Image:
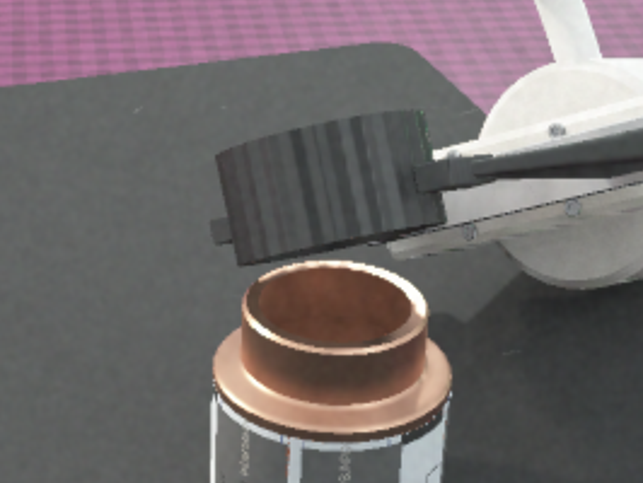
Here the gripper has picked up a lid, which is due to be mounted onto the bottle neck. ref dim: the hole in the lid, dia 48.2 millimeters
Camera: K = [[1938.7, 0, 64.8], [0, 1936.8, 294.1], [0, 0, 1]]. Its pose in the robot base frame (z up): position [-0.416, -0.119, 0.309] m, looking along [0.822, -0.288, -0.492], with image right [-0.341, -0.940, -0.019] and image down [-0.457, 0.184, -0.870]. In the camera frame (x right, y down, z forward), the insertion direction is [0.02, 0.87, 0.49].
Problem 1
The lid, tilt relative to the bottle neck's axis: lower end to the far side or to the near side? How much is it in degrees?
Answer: 30° to the near side
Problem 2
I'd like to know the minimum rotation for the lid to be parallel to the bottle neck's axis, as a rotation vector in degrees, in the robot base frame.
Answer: [0, -33, 0]
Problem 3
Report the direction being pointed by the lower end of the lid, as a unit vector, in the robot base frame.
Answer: [-0.55, 0.01, -0.83]
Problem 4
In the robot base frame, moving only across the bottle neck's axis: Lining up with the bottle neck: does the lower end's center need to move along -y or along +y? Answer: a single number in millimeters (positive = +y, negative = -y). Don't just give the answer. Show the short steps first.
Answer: Move right ≈ -0.9 mm, along [-0.48, -0.88, 0.00]
Move to the far side ≈ -1.5 mm, along [0.88, -0.48, 0.00]
y: -0.9 × -0.88 + -1.5 × -0.48 = 1.5 mm
Final answer: 1.5
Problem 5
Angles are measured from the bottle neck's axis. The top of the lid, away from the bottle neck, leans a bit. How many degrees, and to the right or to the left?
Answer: 15° to the left
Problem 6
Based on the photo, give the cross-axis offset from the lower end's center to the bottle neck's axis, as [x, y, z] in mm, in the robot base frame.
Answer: [-0.9, 1.5, 0.0]
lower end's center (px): (341, 244)
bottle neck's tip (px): (335, 303)
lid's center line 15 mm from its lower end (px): (329, 186)
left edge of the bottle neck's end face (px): (246, 298)
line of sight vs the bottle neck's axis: 60°
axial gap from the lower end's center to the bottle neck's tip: 16.3 mm
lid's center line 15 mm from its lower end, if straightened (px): (345, 191)
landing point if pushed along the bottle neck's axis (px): (338, 300)
